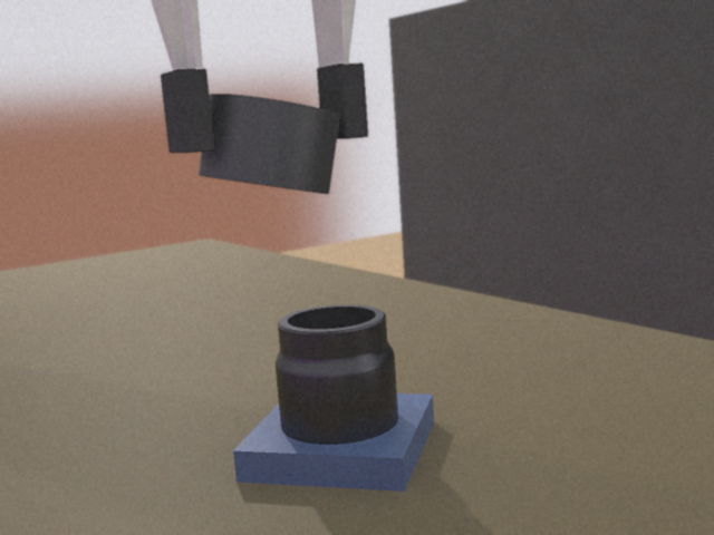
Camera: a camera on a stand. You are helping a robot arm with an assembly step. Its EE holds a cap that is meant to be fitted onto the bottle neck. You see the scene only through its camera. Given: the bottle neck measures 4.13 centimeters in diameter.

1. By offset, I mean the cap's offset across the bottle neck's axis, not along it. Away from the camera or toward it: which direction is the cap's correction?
Away from the camera.
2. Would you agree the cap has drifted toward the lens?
Yes
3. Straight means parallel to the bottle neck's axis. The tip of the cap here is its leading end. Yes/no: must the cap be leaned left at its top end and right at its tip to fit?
yes
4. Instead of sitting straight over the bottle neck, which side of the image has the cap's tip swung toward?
Left
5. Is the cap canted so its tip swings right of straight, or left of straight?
Left
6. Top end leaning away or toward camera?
away
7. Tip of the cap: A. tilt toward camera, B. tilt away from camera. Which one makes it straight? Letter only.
B
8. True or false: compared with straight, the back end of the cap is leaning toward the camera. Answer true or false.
false
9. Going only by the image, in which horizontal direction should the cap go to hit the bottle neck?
Rightward
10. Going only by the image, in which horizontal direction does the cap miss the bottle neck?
Leftward
